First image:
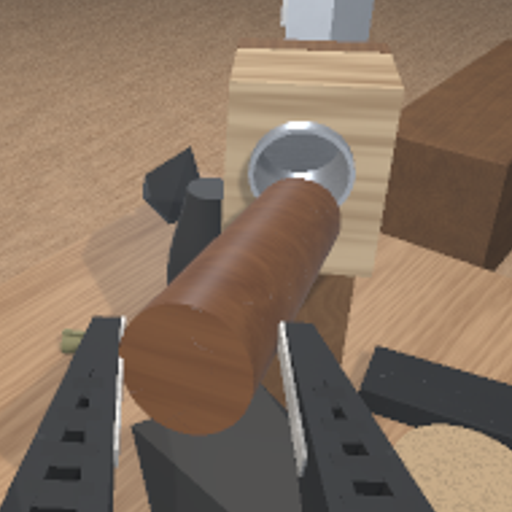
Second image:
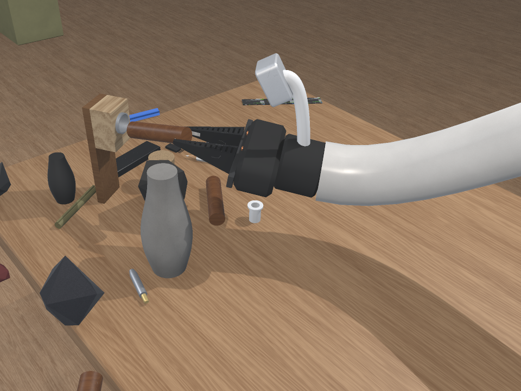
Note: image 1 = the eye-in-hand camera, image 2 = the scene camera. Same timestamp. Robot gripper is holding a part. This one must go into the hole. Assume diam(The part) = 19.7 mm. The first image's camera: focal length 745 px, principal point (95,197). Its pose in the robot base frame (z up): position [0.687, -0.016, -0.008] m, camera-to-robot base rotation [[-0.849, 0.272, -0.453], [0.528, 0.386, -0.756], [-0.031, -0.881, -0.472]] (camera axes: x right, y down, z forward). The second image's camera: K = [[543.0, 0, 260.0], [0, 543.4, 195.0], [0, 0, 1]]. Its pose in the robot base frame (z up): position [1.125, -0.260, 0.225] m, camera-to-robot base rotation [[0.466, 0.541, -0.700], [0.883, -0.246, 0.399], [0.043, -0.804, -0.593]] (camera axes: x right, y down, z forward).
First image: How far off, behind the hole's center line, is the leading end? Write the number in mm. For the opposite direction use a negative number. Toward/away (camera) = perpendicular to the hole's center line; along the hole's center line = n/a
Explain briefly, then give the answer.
The first image: leading end at (297,218), hole at (300,175)
The second image: leading end at (132,129), hole at (123,123)
Let g be the gap along the axis, d the offset away from the first image's camera, and s the offset to the right in the first image
s ≈ -1.0 mm
In the first image it looks 10.0 mm out along the axis: 0.44 g + 0.9 d + 0.01 s = 10.0
In the second image it looks 11.0 mm out along the axis: 0.89 g + 0.29 d + 0.36 s = 11.0
Solving: g = 10.9 mm, d = 5.8 mm
Answer: 5.8
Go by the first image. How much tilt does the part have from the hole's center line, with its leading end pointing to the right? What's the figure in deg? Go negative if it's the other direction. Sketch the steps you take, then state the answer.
Leading end at (297,218)
50 mm back along its center line: (240,294)
If it were straight, that would be at (297,359)
The difference has a component of 56.3 px to the left
At about 5.91 px/mm, that's 56.3 / 5.91 = 9.5 mm
Its tail end leans asin(9.5 / 50) = 11° that way, so its leading end points to the right
Answer: 11
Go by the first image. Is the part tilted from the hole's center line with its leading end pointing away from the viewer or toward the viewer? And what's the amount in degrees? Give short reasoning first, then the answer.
Leading end at (297,218)
50 mm back along its center line: (240,294)
If it were straight, that would be at (297,359)
The difference has a component of 54.6 px toward the viewer
At about 4.65 px/mm, that's 54.6 / 4.65 = 11.7 mm
Its tail end leans asin(11.7 / 50) = 14° that way, so its leading end points away from the viewer
Answer: Away, 14°
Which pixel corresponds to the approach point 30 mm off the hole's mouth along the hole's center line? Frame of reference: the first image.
(301,239)
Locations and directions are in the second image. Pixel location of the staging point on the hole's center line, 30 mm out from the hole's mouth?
(147,128)
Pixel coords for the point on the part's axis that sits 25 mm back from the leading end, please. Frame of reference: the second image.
(148,131)
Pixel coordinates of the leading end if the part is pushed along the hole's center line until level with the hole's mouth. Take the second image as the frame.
(124,128)
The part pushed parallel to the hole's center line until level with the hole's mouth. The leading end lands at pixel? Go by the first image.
(297,196)
